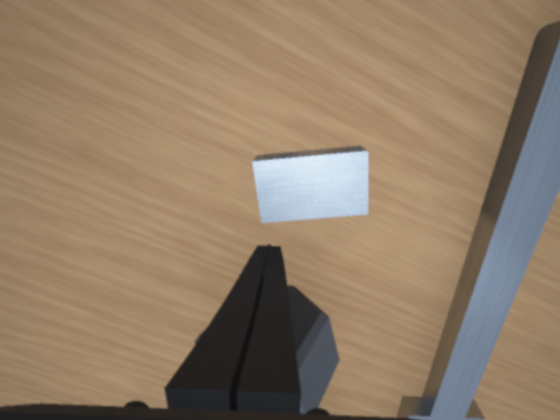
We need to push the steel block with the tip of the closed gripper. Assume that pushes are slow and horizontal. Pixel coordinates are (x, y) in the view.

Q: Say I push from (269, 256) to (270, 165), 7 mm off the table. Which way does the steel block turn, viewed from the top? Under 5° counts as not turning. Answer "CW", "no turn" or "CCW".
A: CW
